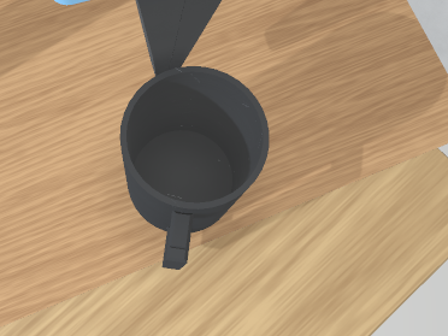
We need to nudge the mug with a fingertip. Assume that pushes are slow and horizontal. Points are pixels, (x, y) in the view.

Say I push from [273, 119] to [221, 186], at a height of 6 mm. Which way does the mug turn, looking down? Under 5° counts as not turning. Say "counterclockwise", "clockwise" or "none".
clockwise
